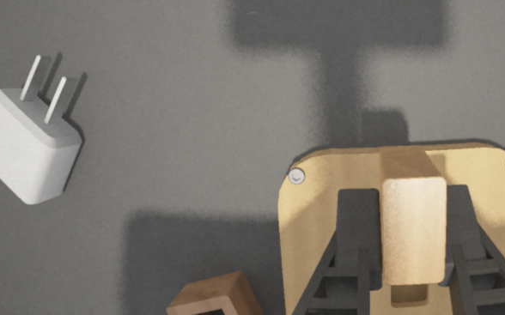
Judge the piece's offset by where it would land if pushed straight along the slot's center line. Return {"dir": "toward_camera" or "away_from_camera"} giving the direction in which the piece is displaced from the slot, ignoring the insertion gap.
{"dir": "toward_camera"}
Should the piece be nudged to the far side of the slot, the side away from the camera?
Yes
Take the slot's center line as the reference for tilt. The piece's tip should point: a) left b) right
a
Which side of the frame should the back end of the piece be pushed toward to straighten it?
Right
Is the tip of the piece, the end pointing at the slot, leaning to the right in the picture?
Yes
